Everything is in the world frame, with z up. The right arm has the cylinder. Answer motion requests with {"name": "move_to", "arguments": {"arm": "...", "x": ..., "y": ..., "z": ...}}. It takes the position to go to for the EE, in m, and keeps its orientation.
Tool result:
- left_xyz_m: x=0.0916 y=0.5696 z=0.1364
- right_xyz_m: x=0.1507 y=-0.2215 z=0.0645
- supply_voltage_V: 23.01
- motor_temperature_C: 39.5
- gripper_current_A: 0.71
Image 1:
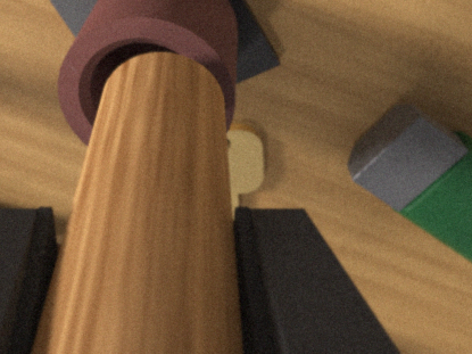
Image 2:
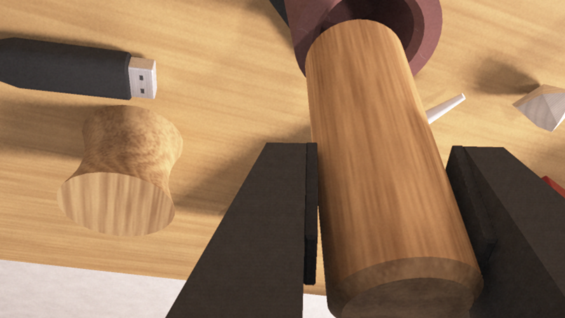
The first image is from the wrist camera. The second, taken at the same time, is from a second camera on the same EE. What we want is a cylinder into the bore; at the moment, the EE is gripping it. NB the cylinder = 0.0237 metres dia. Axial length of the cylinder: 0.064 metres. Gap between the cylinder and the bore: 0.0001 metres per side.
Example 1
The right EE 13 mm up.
{"name": "move_to", "arguments": {"arm": "right", "x": 0.1507, "y": -0.2215, "z": 0.0775}}
